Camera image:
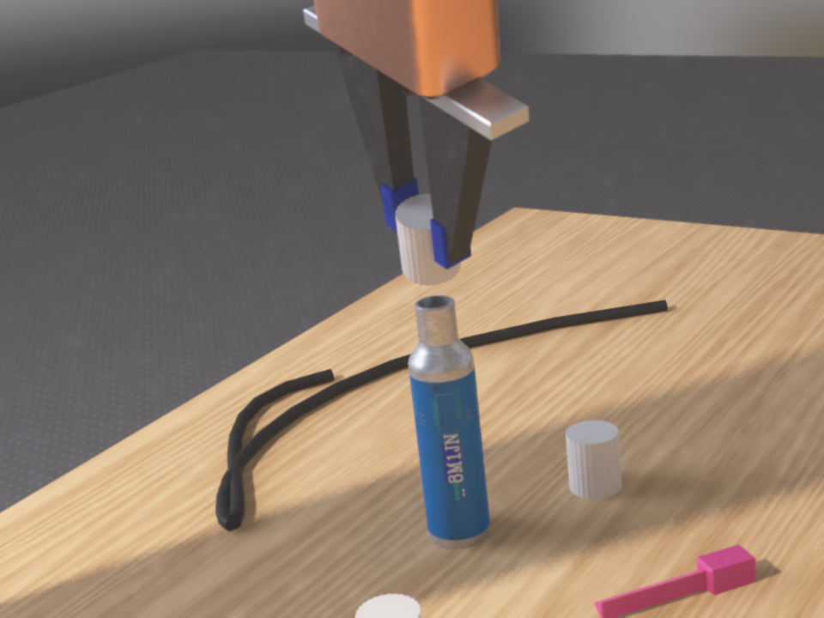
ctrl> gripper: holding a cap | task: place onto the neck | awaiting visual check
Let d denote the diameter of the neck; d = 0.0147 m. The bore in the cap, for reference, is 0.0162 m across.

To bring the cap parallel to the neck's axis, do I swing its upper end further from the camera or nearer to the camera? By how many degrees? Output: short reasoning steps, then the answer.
If it were straight, the cap would be seen about 71° from end-on
It's seen about 51° from end-on
Its upper end leans 71 - 51 = 20° nearer to the camera, so its leading end points further from the camera
Answer: Further, 20 deg

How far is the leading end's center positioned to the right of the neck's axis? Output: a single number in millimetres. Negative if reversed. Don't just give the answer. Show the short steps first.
Leading end at (431, 266), neck at (434, 302)
Gap along the axis ≈ 13.9 mm
Pushed straight on, it lands at (435, 302)
Its miss has a component of 0.9 px to the right
Scale that way ≈ 2.76 px/mm
Offset = 0.9 / 2.76 = 0.3 mm
Answer: 0.3
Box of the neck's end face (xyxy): [414, 294, 454, 309]
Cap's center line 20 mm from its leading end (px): (426, 222)
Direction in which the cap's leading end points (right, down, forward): [0.09, 0.75, 0.65]
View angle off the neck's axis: 69 deg
